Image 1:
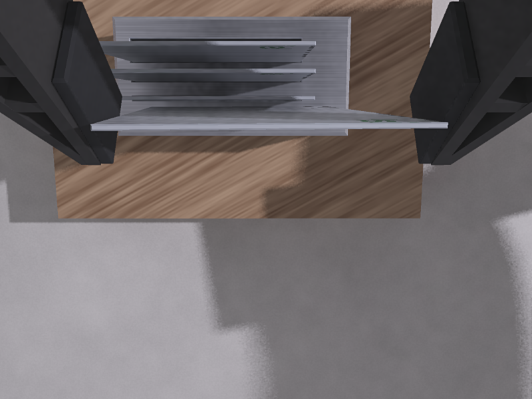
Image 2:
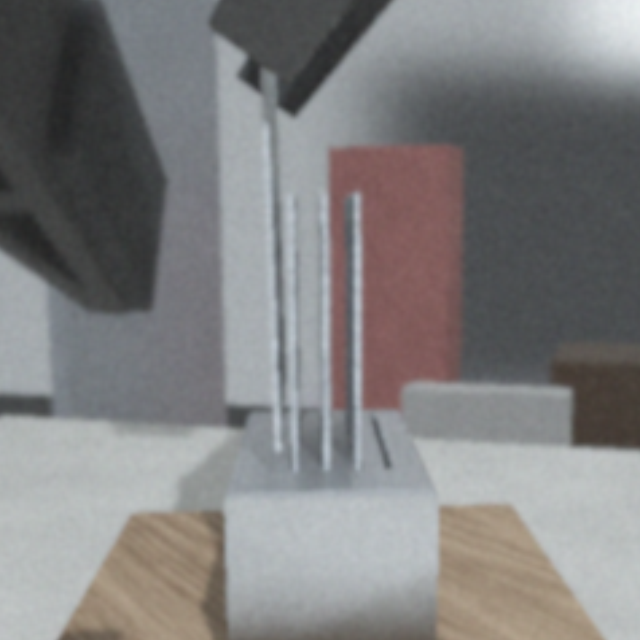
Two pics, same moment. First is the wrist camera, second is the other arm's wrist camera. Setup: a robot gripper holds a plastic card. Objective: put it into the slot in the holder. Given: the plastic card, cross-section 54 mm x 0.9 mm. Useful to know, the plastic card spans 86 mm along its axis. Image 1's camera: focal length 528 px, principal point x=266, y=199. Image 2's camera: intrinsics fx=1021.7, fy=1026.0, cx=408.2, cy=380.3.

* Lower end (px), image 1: x=240, y=108
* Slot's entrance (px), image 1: x=215, y=40
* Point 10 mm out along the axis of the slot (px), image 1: x=212, y=36
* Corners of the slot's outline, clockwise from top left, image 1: x=133, y=38, x=298, y=38, x=298, y=42, x=133, y=42
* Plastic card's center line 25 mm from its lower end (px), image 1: x=246, y=111
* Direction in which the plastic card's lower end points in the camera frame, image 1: [-0.11, -0.20, 0.97]
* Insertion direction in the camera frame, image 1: [0.00, -0.19, 0.98]
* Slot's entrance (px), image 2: x=379, y=437
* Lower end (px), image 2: x=281, y=408
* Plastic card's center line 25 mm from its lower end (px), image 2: x=277, y=288
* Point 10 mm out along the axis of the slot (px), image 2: x=379, y=392
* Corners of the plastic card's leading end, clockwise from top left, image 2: x=282, y=376, x=286, y=376, x=280, y=449, x=275, y=450
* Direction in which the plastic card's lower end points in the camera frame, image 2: [0.00, 0.96, 0.27]
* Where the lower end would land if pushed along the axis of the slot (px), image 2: x=282, y=448
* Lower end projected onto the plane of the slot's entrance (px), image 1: x=242, y=107
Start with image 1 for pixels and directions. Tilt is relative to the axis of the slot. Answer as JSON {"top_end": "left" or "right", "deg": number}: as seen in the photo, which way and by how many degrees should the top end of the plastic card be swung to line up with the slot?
{"top_end": "left", "deg": 6}
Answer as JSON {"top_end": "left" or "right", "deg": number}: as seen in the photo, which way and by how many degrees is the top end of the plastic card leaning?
{"top_end": "right", "deg": 6}
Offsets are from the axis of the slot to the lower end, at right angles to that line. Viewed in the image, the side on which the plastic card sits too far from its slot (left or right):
Right
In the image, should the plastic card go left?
Yes
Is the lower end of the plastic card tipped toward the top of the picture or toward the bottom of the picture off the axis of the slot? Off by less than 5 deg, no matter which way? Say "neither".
neither
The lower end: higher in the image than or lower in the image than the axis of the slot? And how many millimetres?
20.9 mm lower
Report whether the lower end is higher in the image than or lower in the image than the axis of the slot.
Lower
